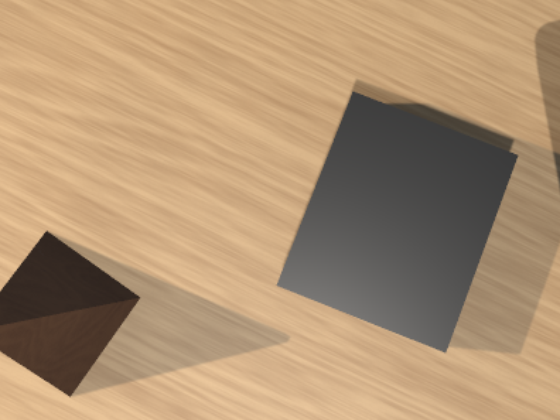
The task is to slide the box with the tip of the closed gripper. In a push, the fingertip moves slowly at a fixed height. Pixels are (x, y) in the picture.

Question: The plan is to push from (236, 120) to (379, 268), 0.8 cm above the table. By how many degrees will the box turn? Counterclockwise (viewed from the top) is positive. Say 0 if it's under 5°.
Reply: 30
